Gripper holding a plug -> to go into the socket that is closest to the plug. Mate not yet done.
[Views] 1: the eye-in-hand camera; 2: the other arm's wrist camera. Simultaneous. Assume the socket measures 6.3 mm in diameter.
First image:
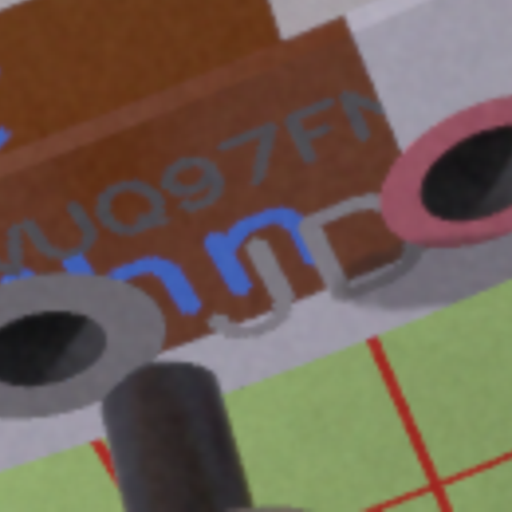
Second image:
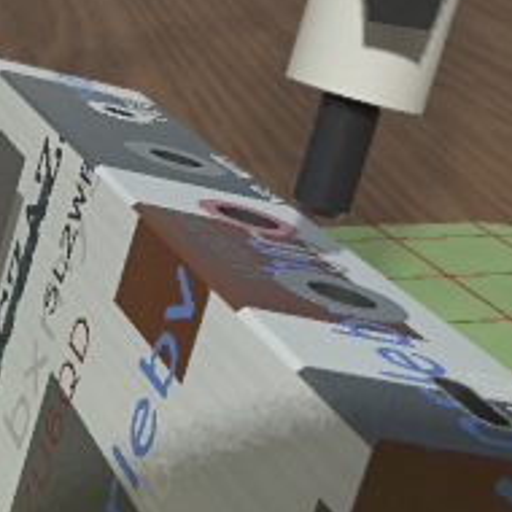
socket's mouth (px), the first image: (42, 349)
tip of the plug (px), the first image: (156, 385)
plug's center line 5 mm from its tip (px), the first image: (179, 473)
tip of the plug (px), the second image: (317, 212)
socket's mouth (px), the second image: (341, 295)
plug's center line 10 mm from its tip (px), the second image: (350, 104)
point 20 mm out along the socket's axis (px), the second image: (415, 74)
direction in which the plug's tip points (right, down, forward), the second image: [-0.26, 0.95, 0.18]
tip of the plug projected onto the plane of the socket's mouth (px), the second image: (298, 270)
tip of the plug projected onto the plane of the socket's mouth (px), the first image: (136, 291)

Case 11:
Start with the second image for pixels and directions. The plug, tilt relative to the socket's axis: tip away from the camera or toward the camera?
toward

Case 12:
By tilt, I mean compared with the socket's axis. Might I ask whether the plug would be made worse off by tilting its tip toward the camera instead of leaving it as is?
Yes

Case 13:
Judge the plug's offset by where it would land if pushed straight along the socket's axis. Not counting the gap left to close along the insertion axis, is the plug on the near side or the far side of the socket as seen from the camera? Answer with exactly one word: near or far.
far

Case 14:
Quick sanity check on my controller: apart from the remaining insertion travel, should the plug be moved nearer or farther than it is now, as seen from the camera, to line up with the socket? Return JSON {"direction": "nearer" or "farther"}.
{"direction": "nearer"}

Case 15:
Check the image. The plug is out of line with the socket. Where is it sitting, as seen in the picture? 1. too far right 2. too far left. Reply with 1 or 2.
2

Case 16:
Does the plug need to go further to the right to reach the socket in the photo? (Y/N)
Y
